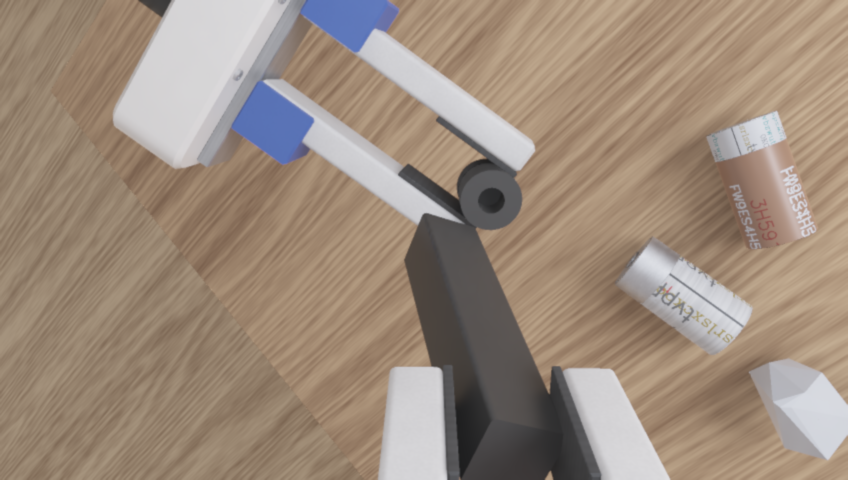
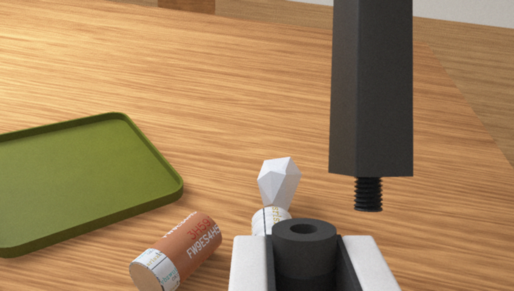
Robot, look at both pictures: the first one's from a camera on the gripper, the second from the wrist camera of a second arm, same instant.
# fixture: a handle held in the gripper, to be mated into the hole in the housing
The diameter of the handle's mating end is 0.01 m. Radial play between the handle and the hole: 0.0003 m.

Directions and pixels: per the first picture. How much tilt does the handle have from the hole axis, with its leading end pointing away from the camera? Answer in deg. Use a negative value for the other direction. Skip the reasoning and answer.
-8

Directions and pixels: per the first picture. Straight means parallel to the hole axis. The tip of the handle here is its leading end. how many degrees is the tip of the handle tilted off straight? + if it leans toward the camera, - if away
+8°

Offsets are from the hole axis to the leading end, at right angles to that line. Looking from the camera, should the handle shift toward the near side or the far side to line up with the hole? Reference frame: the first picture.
Near side

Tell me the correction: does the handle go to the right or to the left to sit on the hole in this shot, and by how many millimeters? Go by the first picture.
To the right, 24.3 millimeters

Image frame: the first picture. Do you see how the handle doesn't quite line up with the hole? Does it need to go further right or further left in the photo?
It needs to go further right.

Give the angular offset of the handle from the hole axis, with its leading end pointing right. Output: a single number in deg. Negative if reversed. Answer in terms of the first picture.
-4

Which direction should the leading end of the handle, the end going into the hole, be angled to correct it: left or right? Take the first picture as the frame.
right
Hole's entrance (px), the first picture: (491, 200)
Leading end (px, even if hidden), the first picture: (435, 231)
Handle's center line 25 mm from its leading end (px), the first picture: (445, 261)
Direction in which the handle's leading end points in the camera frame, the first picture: [-0.13, -0.43, 0.90]
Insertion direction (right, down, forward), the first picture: [-0.02, -0.32, 0.95]
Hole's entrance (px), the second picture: (303, 228)
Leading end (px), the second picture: (368, 210)
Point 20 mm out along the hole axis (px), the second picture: (303, 177)
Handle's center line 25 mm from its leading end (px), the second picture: (369, 137)
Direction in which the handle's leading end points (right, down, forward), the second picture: [-0.02, 1.00, -0.01]
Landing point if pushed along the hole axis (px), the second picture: (367, 241)
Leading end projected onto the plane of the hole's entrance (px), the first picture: (434, 223)
